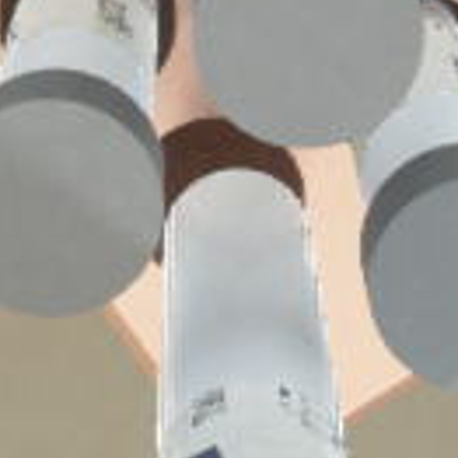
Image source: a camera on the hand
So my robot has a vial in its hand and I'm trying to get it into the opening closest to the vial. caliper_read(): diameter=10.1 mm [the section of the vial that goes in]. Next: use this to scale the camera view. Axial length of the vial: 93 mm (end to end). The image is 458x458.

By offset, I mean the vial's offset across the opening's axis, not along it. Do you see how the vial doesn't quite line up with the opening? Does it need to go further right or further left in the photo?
It needs to go further left.
